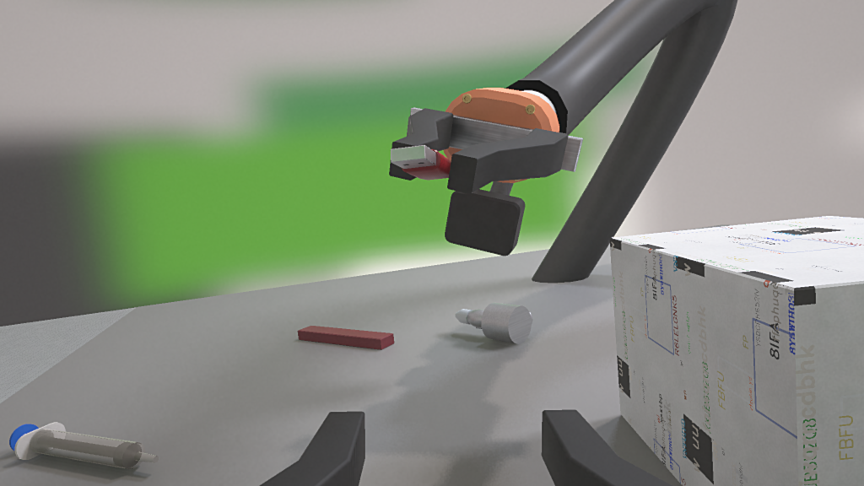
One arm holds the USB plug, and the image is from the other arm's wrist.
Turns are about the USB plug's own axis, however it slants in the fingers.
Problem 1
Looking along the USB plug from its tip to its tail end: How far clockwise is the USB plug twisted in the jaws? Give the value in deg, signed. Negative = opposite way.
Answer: -17
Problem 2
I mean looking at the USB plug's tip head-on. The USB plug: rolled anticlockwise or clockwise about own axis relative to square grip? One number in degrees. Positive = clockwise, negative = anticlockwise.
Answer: -17
